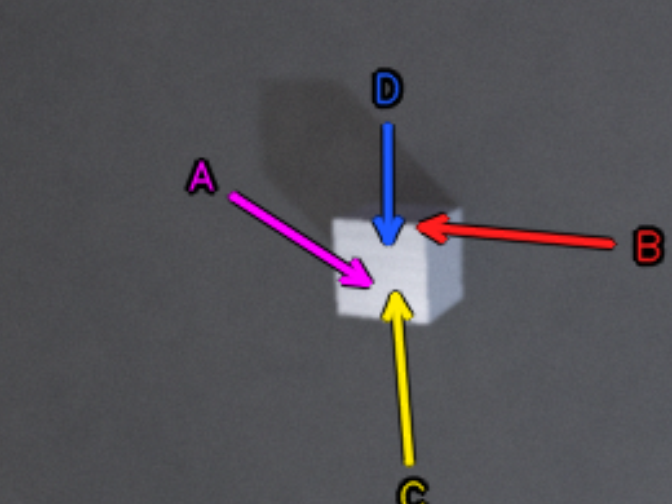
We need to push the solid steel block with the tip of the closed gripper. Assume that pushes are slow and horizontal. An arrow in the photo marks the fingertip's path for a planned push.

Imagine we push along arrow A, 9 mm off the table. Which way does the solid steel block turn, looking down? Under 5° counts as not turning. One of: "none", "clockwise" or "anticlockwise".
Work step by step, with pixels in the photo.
The push goes from (233, 196) to (366, 282).
In the photo, it goes mostly right.
The center of mass is at (399, 260).
The push's line passes below the center of mass.
Pushing right, below the center of mass, turns it counterclockwise.
Answer: anticlockwise
